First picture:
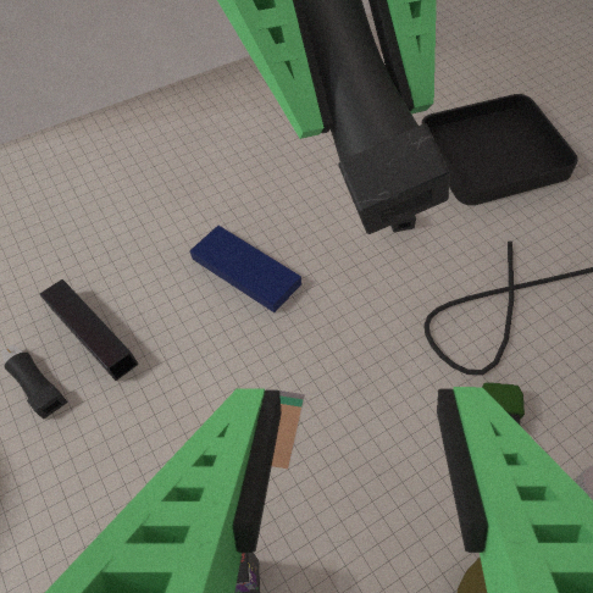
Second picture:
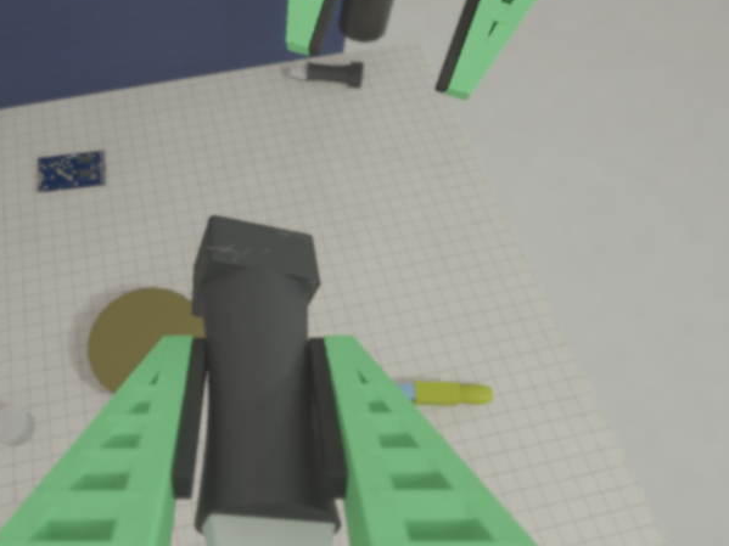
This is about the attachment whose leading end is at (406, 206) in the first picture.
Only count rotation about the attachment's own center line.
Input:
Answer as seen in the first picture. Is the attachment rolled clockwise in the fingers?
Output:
no
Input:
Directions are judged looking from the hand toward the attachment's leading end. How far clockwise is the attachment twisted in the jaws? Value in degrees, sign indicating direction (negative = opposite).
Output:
+18
